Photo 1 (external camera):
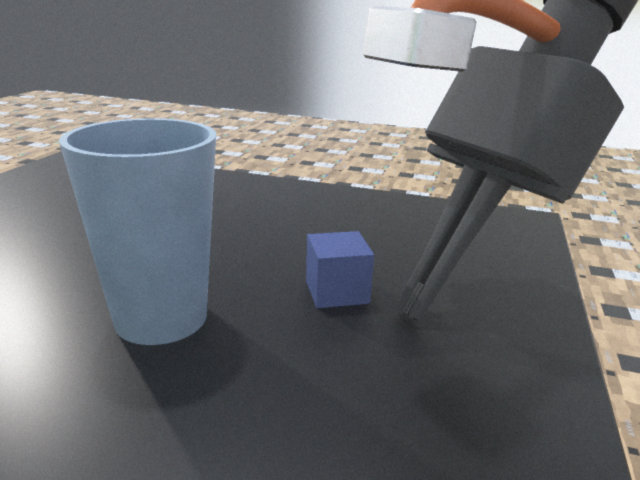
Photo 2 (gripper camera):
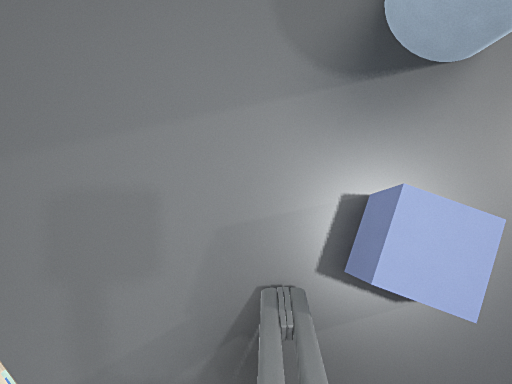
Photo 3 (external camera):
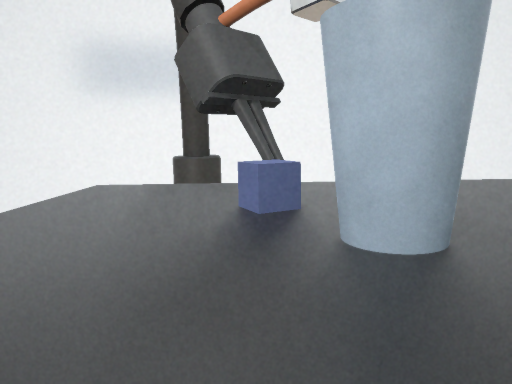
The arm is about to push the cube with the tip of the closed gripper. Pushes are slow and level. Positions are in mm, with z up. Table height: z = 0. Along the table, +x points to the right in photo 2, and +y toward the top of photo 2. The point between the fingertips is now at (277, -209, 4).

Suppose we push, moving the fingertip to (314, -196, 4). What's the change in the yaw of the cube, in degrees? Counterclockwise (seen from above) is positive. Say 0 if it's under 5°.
0

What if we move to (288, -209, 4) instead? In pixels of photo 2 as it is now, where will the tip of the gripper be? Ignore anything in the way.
(306, 293)

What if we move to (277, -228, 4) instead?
(283, 338)
